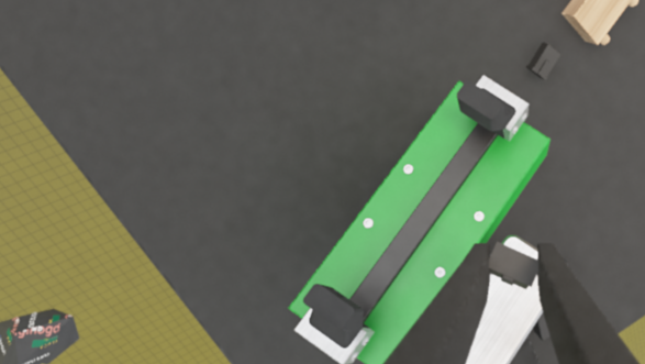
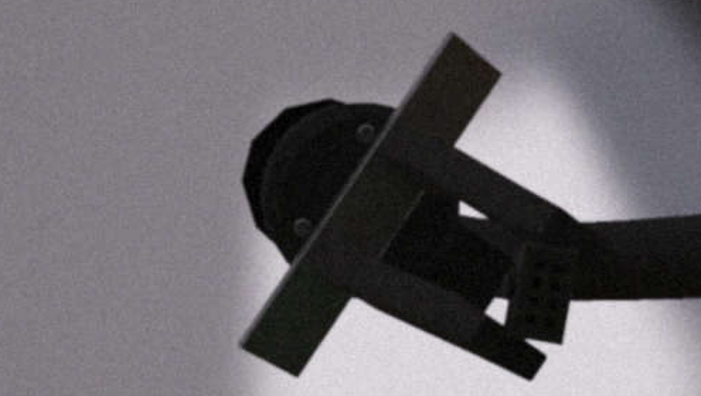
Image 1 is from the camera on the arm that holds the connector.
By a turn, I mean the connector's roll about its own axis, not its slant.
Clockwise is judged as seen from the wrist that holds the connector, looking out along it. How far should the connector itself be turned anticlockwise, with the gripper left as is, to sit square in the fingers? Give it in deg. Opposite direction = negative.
24
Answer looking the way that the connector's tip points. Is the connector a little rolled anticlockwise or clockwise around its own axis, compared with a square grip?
clockwise
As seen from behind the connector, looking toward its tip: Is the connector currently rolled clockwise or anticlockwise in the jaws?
clockwise
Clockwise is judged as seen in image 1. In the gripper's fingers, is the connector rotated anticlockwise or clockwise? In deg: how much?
24 degrees clockwise
